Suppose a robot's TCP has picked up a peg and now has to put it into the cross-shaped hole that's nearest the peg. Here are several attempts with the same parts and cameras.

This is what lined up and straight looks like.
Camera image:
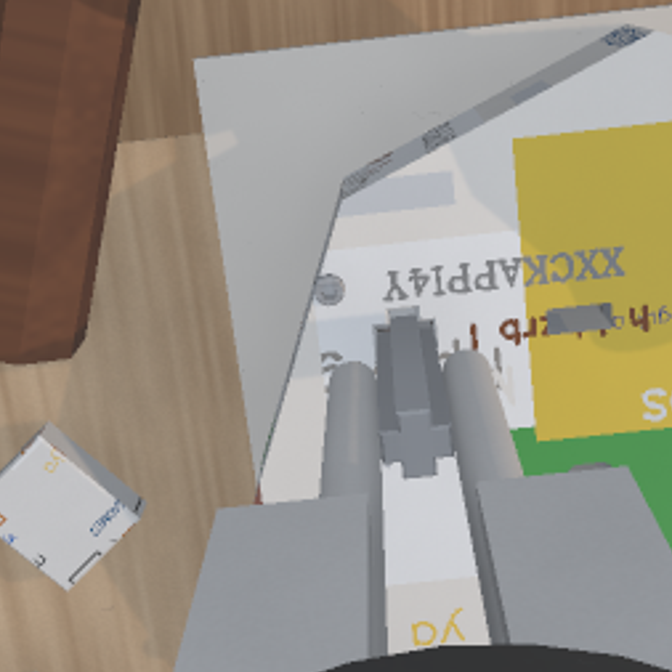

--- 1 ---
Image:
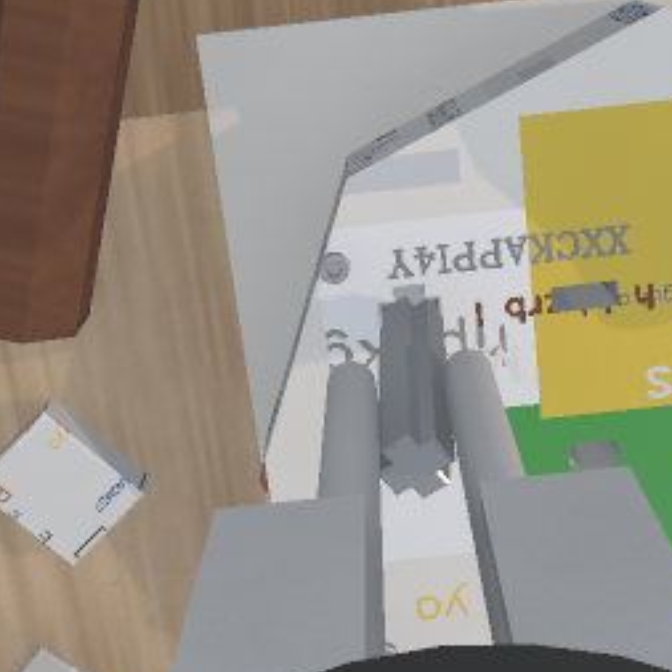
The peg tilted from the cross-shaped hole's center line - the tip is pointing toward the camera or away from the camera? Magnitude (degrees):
Toward, 9 degrees
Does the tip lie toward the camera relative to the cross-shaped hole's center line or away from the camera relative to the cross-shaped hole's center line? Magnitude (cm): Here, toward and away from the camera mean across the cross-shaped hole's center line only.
0.00 cm
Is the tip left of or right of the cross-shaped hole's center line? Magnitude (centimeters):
0.00 cm
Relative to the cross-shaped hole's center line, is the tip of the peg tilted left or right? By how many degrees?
Right, 3 degrees
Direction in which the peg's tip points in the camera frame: [0.02, -0.41, 0.91]

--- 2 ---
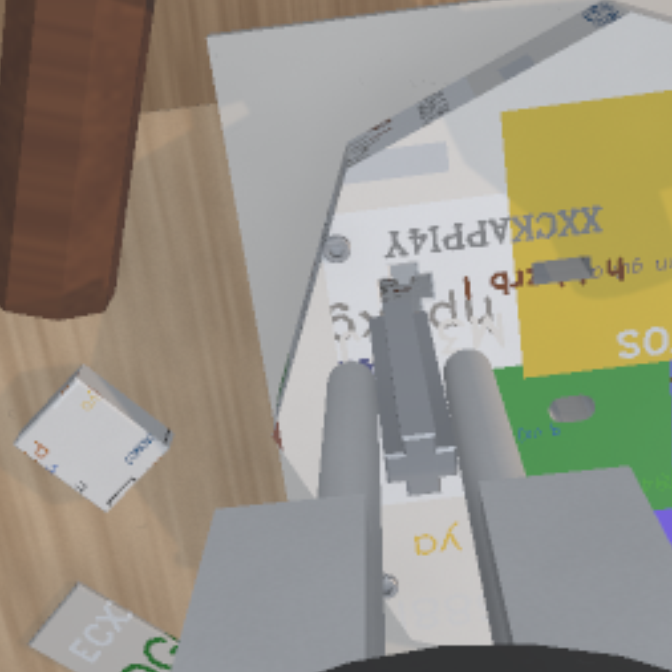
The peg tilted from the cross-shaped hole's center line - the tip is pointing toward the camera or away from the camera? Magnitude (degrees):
Toward, 4 degrees
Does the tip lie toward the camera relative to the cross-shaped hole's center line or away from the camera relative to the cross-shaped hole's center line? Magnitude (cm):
Toward, 0.45 cm
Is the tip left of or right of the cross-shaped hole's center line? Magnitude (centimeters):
Left, 0.23 cm
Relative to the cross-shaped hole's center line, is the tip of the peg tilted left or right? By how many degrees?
Left, 2 degrees
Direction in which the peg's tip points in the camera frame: [-0.06, -0.39, 0.92]

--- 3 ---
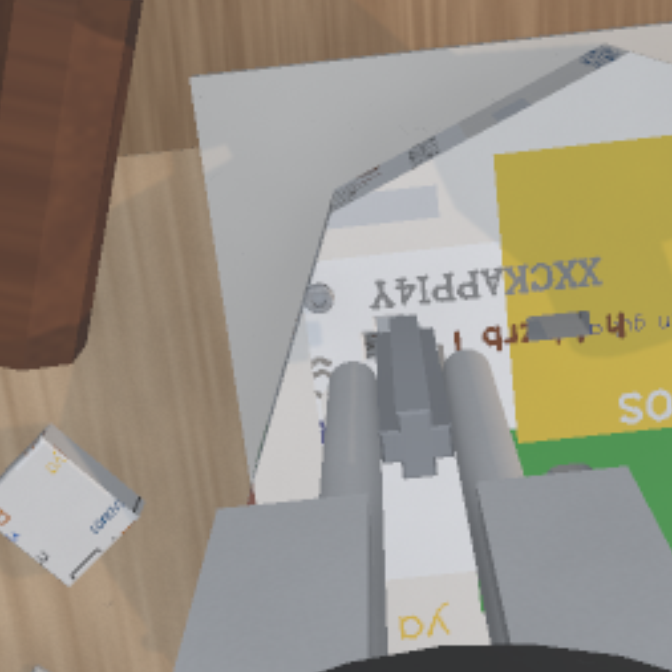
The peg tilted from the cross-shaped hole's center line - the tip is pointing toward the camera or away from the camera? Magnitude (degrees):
0 degrees
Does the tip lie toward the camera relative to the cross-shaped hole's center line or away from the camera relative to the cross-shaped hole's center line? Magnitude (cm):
Toward, 0.44 cm
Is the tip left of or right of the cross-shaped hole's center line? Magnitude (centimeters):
Right, 0.28 cm
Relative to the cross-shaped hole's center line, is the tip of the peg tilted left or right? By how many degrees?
0 degrees
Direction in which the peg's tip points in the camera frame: [-0.01, -0.23, 0.97]

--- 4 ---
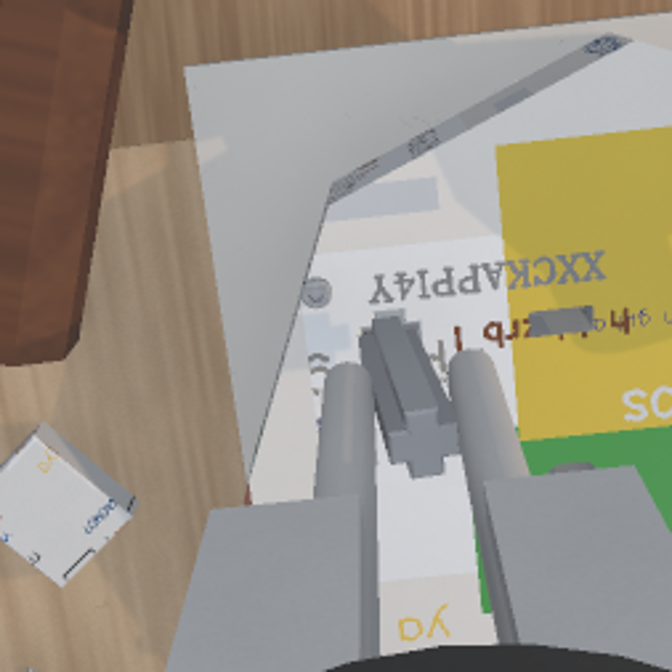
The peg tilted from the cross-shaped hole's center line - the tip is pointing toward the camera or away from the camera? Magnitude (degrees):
0 degrees
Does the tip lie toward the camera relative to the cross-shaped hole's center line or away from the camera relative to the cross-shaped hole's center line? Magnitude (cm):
Toward, 0.18 cm
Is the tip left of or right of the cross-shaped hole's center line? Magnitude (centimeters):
Left, 0.07 cm
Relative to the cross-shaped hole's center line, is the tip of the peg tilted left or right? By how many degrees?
Left, 6 degrees
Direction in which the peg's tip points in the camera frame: [-0.11, -0.23, 0.97]

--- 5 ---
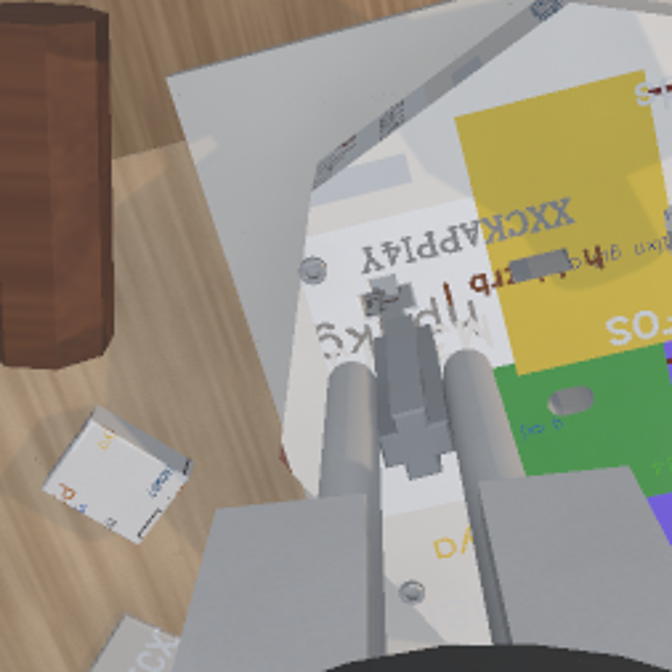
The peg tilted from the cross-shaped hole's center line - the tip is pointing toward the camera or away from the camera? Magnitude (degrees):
Away, 6 degrees
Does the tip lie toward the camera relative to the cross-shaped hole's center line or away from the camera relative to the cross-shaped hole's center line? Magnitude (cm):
Toward, 0.43 cm
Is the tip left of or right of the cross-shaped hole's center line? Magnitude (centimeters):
Right, 0.37 cm
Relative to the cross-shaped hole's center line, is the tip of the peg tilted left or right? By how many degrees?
Left, 1 degree
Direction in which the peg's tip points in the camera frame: [-0.01, -0.23, 0.97]

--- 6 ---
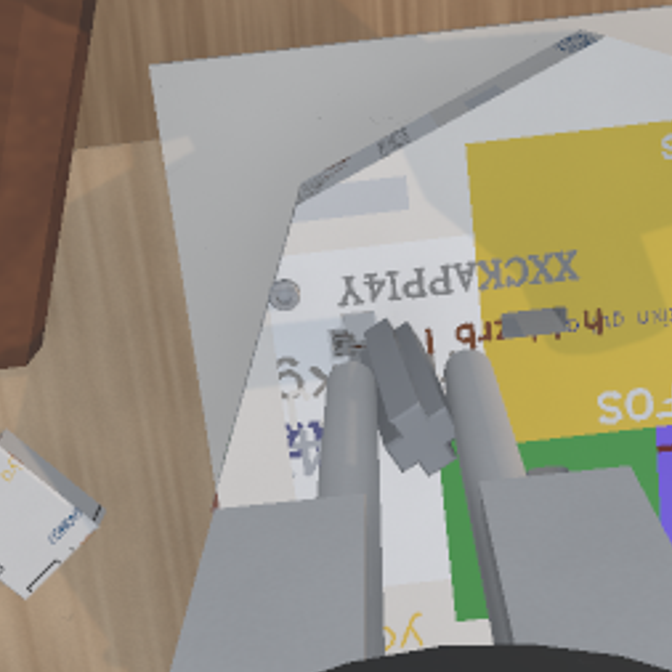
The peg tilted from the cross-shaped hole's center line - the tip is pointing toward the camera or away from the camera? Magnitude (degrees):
Away, 1 degree
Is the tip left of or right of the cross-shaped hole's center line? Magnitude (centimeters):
Right, 0.57 cm
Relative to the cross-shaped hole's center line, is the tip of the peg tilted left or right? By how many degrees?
Left, 4 degrees
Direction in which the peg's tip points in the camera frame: [-0.10, -0.20, 0.97]

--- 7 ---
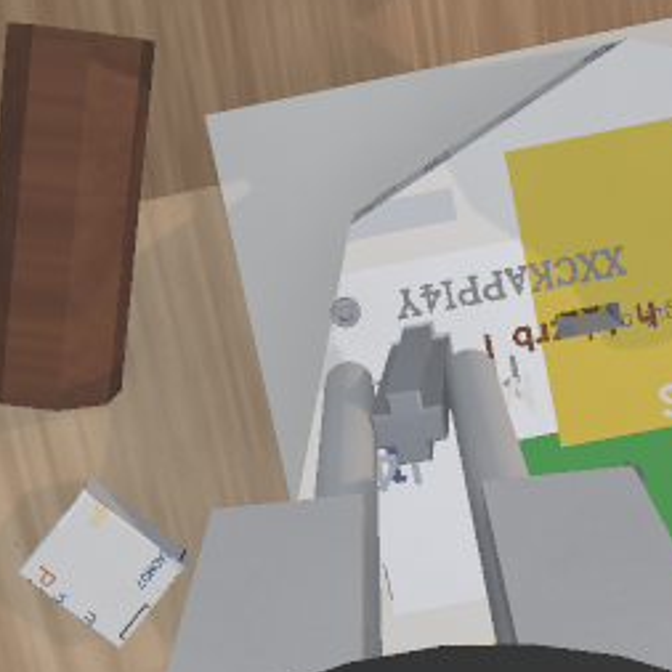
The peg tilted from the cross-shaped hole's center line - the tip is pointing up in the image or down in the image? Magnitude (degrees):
Up, 1 degree
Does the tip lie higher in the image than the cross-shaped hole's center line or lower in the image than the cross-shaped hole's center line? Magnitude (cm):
Higher, 0.23 cm
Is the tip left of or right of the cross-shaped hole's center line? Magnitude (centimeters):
Left, 0.06 cm
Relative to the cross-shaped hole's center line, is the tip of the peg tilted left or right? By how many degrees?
Right, 4 degrees
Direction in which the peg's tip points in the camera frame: [0.09, -0.12, 0.99]
